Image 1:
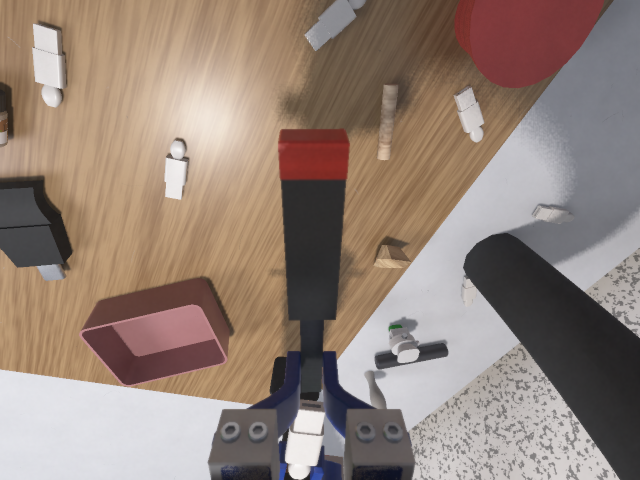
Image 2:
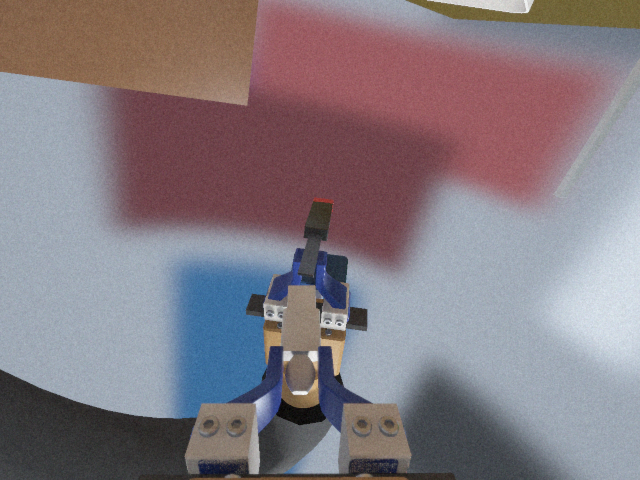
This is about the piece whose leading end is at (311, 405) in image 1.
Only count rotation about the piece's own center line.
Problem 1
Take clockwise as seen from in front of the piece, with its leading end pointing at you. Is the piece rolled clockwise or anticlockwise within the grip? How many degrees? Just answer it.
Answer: 0°
